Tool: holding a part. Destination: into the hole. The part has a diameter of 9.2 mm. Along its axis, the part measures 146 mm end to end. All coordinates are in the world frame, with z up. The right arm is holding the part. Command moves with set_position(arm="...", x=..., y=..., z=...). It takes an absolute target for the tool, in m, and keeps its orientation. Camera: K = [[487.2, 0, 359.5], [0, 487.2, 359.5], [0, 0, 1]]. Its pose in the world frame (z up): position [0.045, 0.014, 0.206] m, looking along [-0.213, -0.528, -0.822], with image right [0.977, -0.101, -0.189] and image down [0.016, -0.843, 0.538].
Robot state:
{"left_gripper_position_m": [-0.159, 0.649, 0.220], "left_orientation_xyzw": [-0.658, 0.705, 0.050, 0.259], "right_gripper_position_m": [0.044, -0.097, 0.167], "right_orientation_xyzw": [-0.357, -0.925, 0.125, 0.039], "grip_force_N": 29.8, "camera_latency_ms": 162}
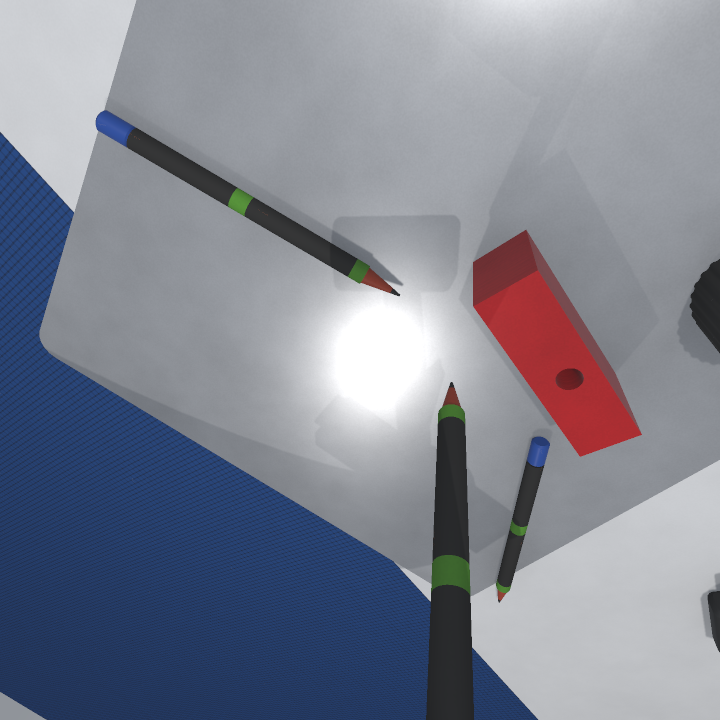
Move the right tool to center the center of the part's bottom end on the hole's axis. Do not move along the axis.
set_position(arm="right", x=0.087, y=-0.101, z=0.167)
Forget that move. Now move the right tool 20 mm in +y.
set_position(arm="right", x=0.044, y=-0.077, z=0.167)
